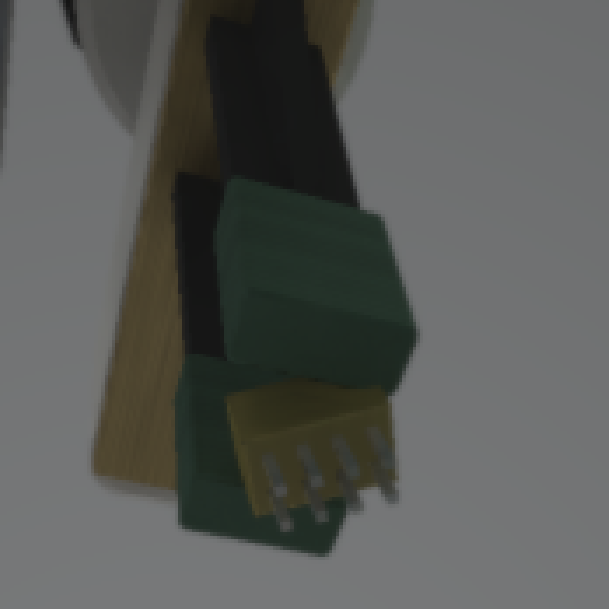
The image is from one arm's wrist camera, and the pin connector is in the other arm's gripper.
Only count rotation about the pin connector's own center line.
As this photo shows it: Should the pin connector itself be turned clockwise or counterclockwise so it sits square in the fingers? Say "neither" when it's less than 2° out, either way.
clockwise

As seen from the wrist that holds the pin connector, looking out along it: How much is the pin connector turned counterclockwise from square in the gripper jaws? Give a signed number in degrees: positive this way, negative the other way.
-25

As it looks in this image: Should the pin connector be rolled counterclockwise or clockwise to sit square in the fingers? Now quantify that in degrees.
25° clockwise

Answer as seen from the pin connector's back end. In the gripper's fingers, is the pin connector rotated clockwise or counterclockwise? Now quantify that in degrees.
25° clockwise

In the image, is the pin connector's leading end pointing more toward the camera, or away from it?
toward
